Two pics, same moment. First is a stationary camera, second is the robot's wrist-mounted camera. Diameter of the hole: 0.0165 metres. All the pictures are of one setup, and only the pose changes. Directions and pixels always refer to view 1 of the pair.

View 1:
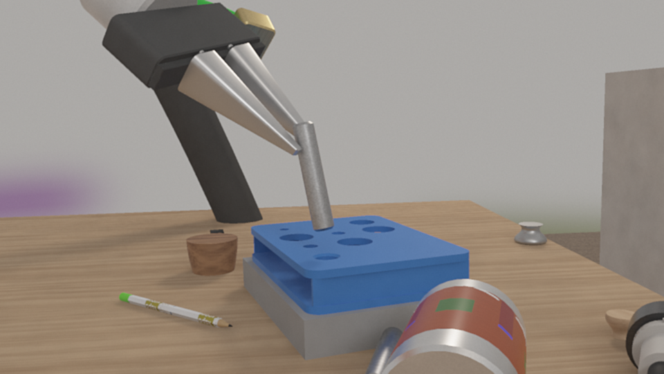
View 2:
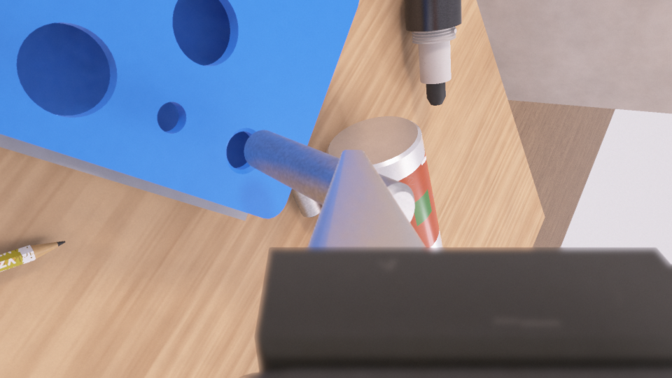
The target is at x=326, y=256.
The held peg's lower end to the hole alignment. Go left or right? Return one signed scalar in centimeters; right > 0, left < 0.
0.1
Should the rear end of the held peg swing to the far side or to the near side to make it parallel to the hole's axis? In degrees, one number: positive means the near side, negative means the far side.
6
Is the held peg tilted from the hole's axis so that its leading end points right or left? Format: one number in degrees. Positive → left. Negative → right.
-10
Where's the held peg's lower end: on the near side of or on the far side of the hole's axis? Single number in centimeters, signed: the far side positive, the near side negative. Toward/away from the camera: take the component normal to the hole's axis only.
0.7

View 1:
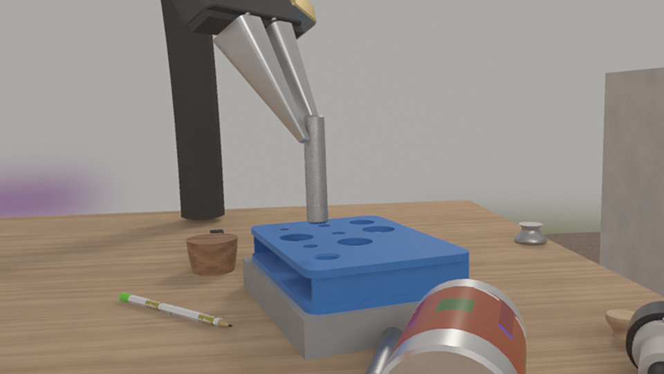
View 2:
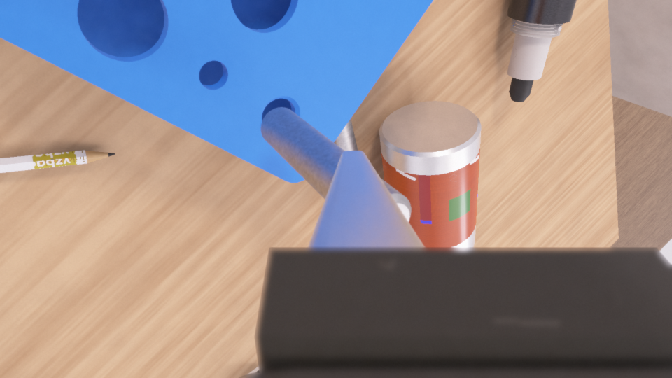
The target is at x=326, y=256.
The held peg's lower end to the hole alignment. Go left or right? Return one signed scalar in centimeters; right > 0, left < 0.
0.6
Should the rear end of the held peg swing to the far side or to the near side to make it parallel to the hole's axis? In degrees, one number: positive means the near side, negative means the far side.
5
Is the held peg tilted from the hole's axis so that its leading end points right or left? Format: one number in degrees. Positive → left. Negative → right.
-1
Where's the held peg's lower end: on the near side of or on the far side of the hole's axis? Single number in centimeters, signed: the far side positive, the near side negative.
1.2

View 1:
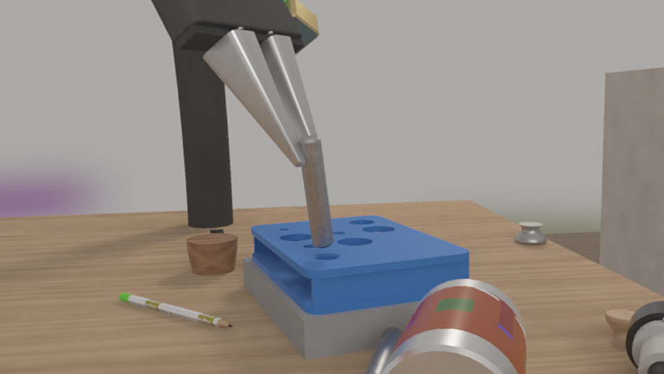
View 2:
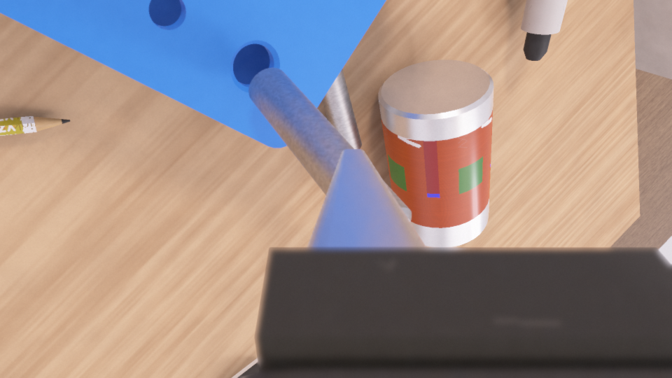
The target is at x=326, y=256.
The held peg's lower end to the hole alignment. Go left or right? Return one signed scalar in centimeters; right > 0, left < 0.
0.2
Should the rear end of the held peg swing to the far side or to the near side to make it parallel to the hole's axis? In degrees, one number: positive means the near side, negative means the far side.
-11
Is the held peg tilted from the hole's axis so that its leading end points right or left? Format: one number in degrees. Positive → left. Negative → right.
-6
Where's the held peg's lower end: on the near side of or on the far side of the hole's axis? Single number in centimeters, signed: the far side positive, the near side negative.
-0.3

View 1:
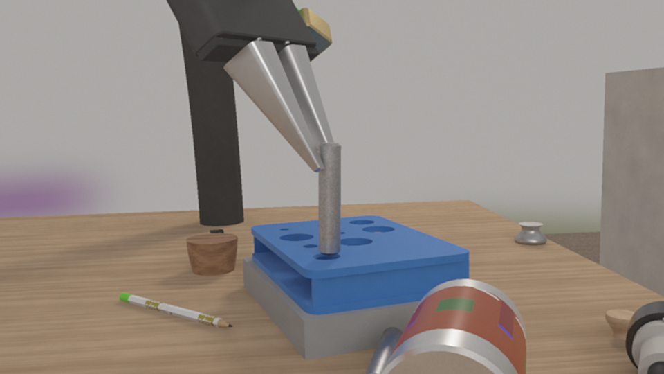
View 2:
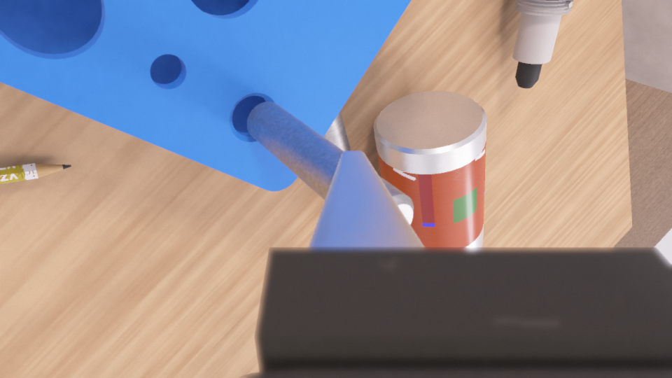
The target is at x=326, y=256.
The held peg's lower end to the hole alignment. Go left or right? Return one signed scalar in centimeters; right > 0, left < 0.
-0.2
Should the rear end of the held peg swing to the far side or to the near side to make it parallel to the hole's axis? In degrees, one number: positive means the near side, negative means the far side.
0
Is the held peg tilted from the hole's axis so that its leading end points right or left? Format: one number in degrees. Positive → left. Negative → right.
2
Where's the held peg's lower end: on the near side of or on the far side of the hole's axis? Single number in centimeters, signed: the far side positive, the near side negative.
-0.2

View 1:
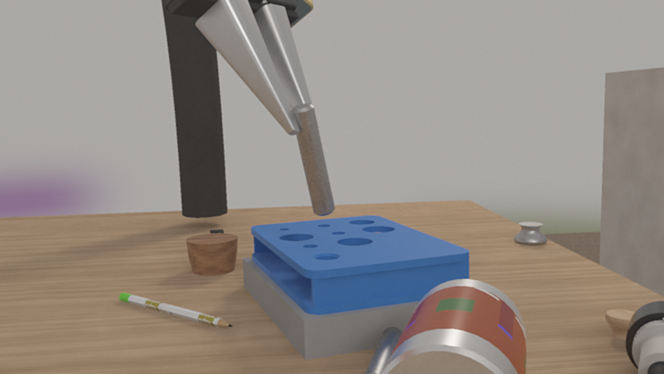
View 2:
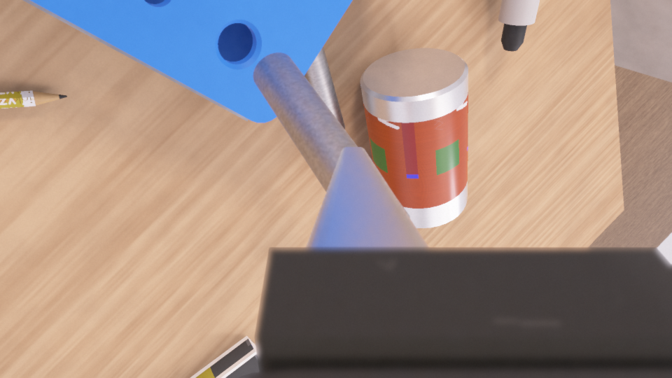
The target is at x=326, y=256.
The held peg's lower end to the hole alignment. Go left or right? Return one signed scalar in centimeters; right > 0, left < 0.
0.0
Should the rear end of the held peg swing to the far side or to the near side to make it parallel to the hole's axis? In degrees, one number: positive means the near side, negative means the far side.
-15
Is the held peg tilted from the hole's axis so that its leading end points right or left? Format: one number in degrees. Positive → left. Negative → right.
-10
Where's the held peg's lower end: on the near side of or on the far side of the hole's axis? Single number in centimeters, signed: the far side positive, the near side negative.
0.0
